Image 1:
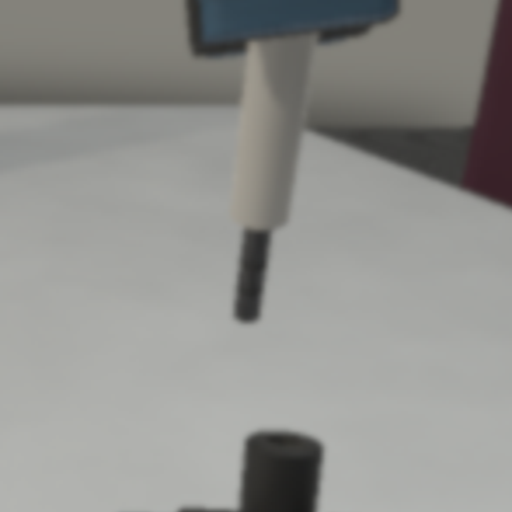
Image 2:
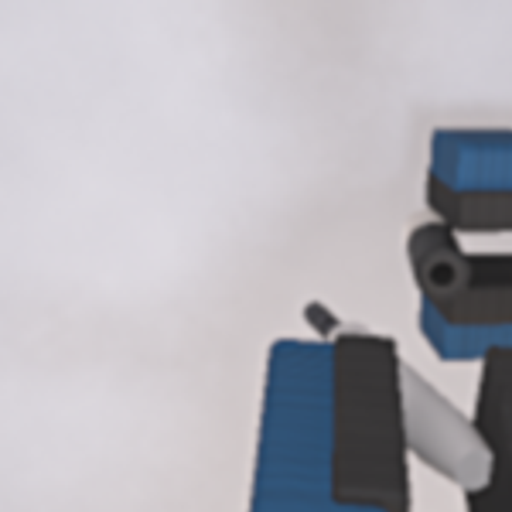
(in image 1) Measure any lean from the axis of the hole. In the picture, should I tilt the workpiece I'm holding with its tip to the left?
No

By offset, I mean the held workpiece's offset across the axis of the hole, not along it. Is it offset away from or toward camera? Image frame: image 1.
Away

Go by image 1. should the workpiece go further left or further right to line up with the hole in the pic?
further right

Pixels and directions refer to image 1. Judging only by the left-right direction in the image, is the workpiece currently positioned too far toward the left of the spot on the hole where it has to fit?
Yes

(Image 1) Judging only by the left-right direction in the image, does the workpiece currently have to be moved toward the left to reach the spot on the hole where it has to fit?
No

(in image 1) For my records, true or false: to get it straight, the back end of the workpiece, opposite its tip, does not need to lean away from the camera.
False

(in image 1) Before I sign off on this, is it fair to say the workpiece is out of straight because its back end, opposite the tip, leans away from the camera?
No

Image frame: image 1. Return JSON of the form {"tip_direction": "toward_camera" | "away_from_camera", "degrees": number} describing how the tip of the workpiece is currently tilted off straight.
{"tip_direction": "away_from_camera", "degrees": 20}
